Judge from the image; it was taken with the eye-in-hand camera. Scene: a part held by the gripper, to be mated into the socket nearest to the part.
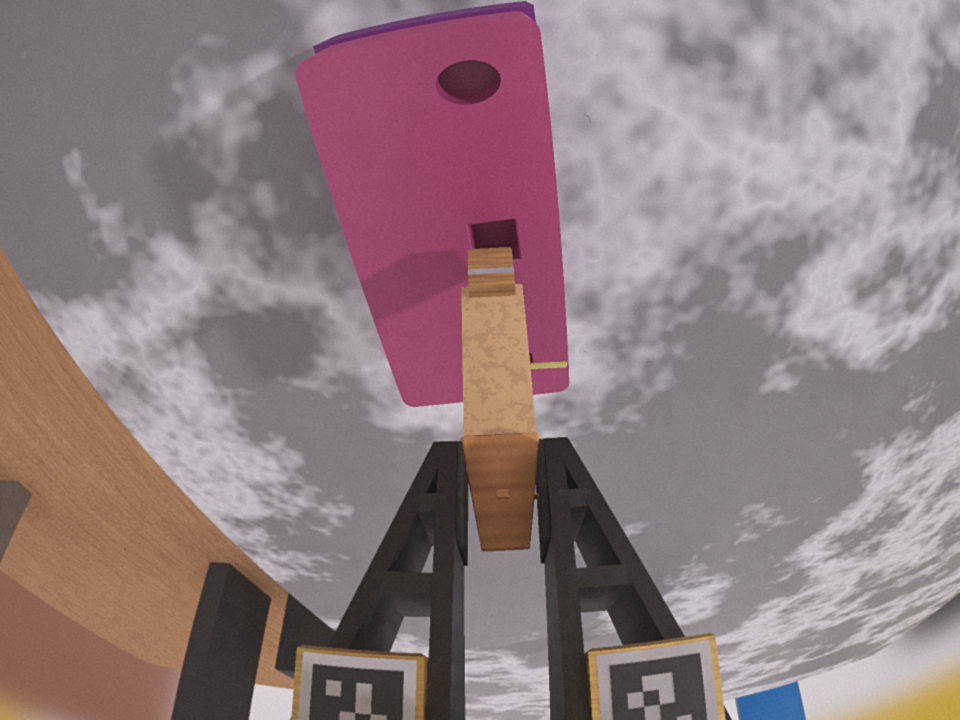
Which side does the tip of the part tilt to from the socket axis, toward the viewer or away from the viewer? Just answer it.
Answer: Toward
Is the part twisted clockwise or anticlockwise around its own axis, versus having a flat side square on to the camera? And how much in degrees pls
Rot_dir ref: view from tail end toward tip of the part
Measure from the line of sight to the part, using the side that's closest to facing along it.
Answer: 1° clockwise
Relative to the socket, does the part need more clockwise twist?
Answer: No.
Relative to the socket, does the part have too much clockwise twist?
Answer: Yes.
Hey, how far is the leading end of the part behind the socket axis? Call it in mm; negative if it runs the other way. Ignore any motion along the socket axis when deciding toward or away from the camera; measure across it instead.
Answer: +1.4
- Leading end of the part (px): [490, 261]
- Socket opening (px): [494, 242]
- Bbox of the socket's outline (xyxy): [467, 219, 520, 265]
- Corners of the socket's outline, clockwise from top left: [467, 225], [515, 219], [520, 259], [475, 265]
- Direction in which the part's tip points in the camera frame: [-0.03, -0.86, 0.51]
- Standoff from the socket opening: 6.1 mm
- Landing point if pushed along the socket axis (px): [489, 248]
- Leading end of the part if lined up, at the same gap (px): [495, 256]
